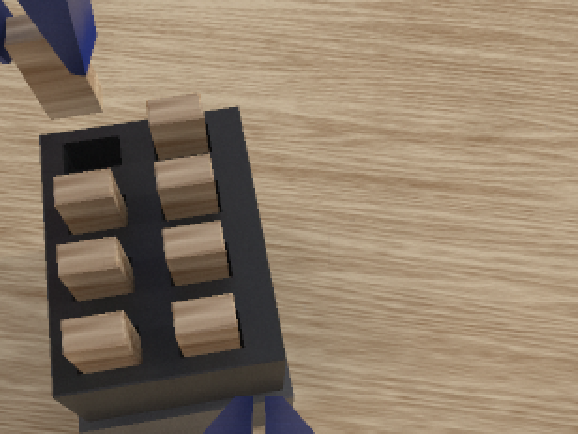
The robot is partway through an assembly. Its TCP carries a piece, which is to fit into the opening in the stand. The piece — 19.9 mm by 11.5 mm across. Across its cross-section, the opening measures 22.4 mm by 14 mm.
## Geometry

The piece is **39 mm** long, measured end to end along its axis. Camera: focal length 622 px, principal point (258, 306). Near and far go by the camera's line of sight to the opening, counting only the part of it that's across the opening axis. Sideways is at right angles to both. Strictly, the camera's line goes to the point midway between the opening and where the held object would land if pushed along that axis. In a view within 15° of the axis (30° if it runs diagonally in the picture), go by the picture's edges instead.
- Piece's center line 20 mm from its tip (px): (56, 66)
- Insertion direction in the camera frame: [0.01, 0.35, 0.94]
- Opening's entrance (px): (92, 154)
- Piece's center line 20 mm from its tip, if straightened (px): (60, 66)
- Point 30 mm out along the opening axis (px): (69, 103)
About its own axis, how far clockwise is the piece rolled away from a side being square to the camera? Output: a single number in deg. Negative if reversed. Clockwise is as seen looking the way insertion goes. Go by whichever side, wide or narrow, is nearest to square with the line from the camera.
22
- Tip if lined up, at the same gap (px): (81, 130)
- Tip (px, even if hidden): (77, 104)
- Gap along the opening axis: 15.1 mm
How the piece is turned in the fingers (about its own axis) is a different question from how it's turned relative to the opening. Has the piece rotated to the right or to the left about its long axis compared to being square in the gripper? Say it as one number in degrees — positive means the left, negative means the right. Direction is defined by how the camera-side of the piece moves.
-19
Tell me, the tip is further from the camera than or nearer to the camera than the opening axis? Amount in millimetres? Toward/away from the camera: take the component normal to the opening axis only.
11.5 mm further
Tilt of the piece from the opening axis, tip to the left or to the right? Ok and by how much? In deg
4 degrees right
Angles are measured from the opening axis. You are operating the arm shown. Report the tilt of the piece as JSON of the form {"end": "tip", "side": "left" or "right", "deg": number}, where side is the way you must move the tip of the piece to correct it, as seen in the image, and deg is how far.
{"end": "tip", "side": "left", "deg": 4}
